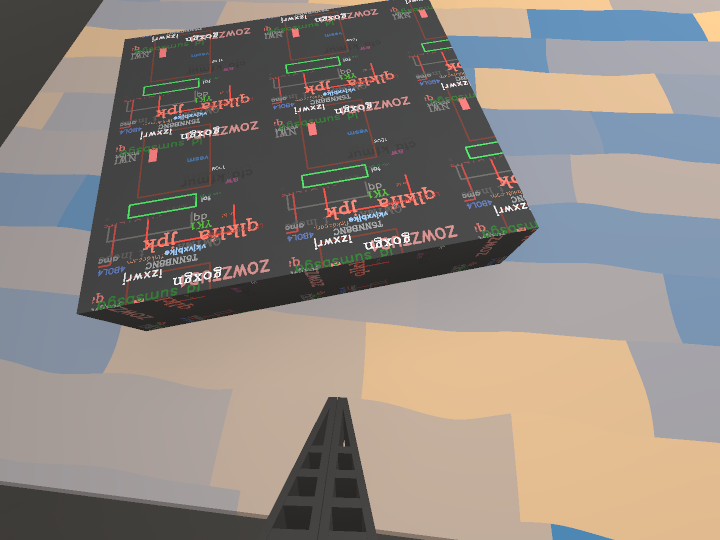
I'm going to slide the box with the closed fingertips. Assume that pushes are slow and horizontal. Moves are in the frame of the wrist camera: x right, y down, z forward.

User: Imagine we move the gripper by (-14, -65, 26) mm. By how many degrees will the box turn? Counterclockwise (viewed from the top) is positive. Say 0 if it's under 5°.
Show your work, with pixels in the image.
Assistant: The push goes from (338, 412) to (310, 226).
In the image, it goes mostly up.
The center of mass is at (301, 144). Projected to the push's height, it's at (296, 125).
The push's line passes through the center of mass.
Pushing up, through the center of mass, slides it with almost no turn.
Answer: 0
